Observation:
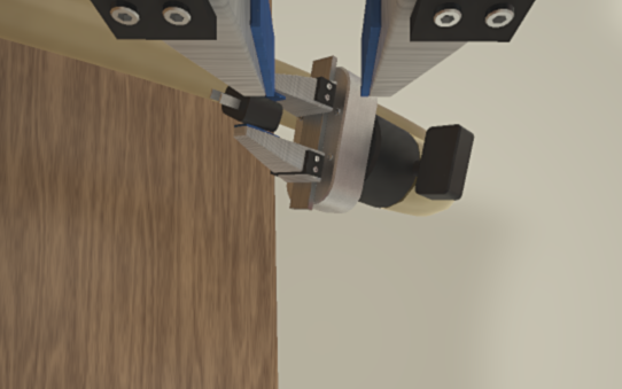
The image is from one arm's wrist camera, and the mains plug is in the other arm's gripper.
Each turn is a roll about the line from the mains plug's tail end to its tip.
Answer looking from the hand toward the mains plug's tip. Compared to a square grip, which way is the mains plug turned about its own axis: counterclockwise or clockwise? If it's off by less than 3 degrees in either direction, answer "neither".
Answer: counterclockwise

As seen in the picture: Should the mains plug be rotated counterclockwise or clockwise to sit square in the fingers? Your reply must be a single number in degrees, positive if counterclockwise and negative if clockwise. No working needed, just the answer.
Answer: +20

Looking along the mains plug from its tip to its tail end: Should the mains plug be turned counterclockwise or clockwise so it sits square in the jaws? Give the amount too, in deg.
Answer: counterclockwise, 20 degrees

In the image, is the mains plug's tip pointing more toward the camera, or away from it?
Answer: toward
